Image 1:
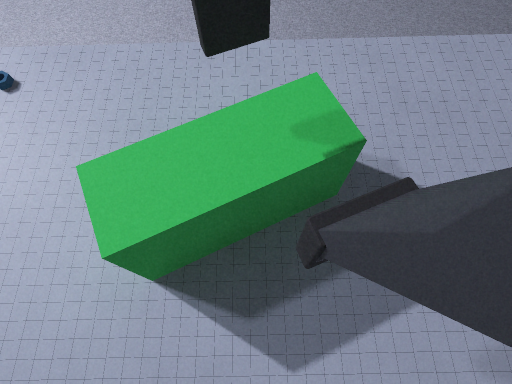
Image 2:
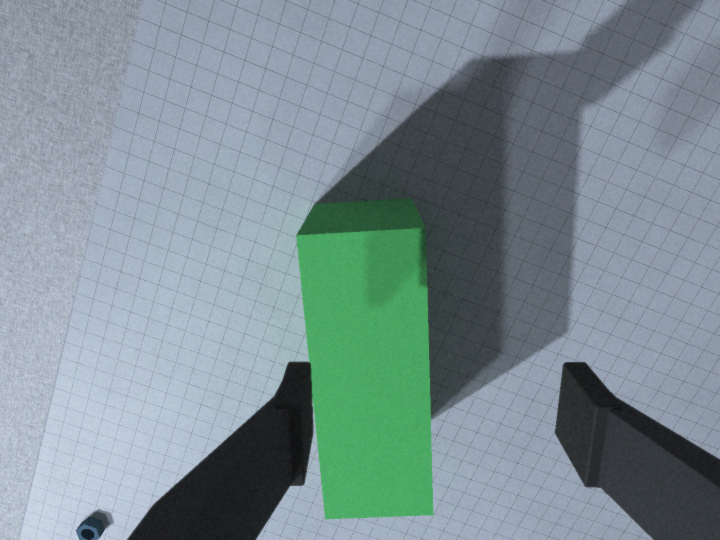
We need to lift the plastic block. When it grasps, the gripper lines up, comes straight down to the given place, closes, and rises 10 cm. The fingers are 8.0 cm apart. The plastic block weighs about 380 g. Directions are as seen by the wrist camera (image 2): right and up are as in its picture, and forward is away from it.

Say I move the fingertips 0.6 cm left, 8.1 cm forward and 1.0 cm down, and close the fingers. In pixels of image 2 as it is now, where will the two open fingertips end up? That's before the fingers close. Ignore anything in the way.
(315, 377) and (482, 377)

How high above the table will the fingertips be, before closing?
3.2 cm

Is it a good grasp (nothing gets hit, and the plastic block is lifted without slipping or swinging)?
Yes

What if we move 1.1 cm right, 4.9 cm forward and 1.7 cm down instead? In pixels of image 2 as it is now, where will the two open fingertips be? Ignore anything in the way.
(349, 410) and (540, 411)

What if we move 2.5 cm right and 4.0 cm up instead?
(389, 275) and (636, 275)

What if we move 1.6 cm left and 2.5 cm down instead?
(262, 474) and (508, 475)

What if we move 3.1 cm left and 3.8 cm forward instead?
(244, 374) and (444, 375)

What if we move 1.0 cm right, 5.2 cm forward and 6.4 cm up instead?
(346, 218) and (534, 217)

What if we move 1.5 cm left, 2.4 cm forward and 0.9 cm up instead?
(278, 358) and (493, 358)
